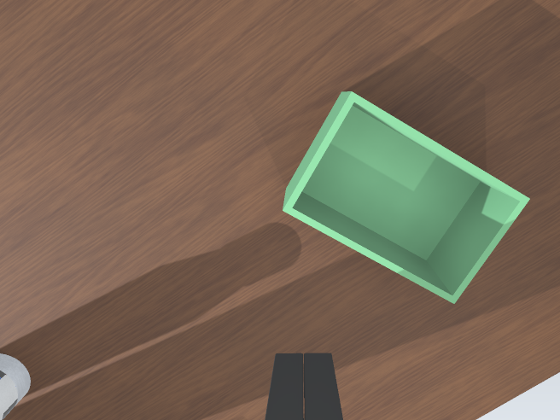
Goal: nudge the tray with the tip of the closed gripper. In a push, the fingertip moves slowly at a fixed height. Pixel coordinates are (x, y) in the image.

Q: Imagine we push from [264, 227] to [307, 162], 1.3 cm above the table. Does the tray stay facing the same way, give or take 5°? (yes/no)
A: no

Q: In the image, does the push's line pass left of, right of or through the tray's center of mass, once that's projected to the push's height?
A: Left of it

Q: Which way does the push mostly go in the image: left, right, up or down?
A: up
